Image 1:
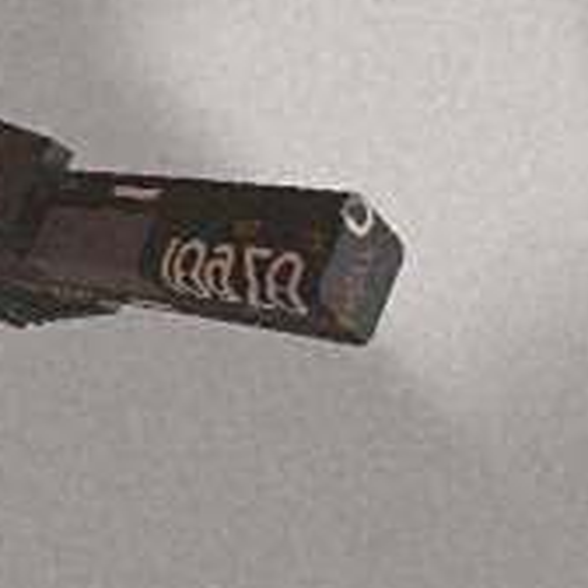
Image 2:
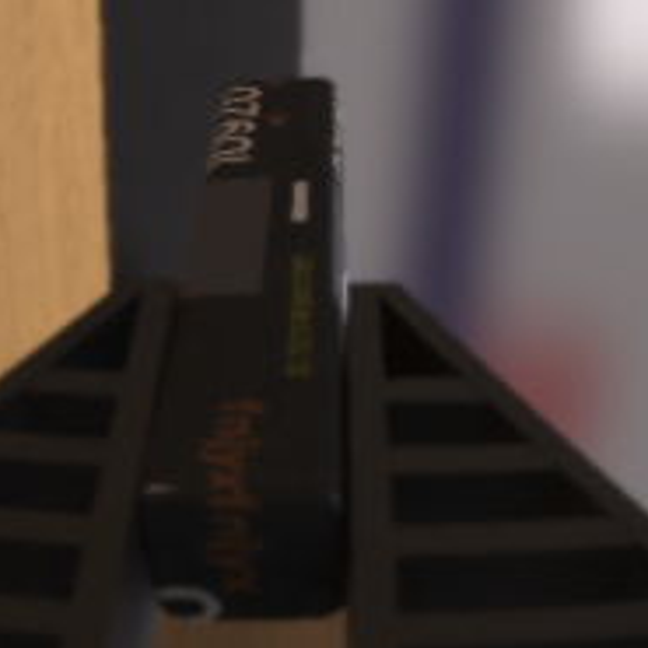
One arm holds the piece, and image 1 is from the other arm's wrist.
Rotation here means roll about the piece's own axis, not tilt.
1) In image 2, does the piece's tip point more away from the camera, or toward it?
Away

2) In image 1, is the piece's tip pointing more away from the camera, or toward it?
Toward

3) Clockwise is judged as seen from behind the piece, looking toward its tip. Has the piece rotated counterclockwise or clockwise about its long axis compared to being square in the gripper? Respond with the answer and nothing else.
Counterclockwise

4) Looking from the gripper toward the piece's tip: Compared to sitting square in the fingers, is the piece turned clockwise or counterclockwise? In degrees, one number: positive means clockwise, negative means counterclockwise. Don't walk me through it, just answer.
-5
